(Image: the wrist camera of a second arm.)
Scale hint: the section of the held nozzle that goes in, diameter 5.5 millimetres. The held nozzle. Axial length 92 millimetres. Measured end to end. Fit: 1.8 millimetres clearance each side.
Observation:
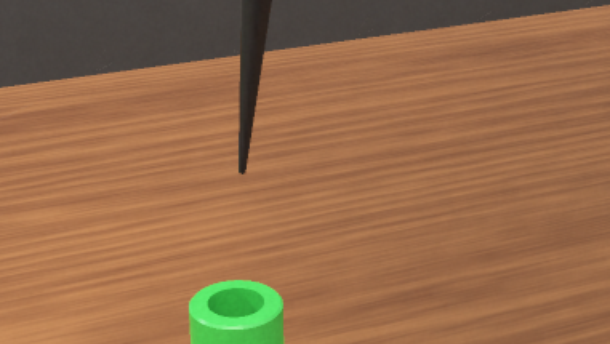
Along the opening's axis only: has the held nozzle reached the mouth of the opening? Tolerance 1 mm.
no

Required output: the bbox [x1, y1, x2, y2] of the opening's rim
[207, 288, 264, 317]

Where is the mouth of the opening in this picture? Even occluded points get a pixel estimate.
(235, 302)

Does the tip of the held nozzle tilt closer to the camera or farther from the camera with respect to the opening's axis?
farther

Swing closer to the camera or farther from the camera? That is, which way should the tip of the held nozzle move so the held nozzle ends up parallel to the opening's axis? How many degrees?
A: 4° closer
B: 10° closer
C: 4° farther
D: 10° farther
A

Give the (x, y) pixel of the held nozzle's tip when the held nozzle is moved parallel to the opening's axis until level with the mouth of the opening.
(246, 304)

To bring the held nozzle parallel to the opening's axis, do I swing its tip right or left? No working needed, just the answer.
right

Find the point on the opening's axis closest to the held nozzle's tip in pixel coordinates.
(230, 170)

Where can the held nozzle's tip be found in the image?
(241, 172)

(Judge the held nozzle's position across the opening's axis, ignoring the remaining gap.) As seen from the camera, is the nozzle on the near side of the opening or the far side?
near

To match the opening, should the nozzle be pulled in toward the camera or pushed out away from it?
Pushed out

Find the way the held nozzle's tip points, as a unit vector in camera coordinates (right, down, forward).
[-0.09, 0.89, 0.44]

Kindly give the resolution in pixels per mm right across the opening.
6.3
